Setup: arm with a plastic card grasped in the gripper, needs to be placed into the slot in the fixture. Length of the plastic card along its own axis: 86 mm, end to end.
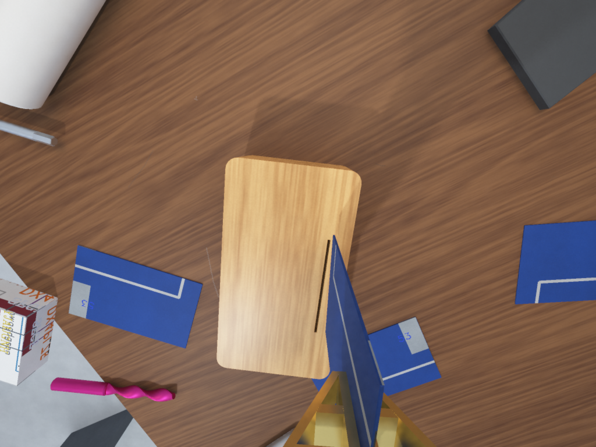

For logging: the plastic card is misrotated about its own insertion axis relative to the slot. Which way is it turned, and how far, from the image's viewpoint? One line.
counterclockwise 4 degrees
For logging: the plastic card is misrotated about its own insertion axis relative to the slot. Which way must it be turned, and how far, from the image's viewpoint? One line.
clockwise 4 degrees
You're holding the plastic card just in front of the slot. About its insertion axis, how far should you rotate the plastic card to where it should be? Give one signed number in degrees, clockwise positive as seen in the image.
+4°
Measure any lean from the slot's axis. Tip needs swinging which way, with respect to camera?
Away from the camera.
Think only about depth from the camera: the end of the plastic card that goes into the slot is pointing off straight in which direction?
Toward the camera
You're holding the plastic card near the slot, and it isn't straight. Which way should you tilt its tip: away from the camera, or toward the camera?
away
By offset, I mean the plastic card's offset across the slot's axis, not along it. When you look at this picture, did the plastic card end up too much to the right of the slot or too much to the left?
right
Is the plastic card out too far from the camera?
No
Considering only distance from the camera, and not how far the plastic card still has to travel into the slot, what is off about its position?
It is too close to the camera
